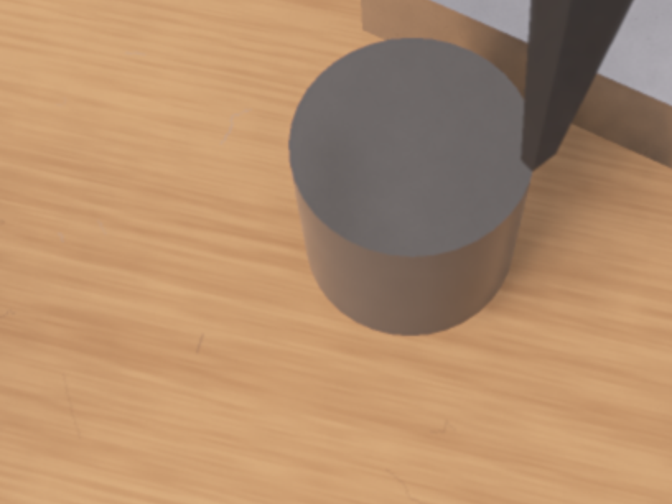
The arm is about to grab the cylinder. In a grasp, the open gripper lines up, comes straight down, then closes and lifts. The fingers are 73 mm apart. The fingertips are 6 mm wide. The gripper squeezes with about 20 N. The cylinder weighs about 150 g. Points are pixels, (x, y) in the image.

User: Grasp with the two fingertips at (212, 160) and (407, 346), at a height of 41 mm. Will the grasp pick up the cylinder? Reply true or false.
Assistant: false
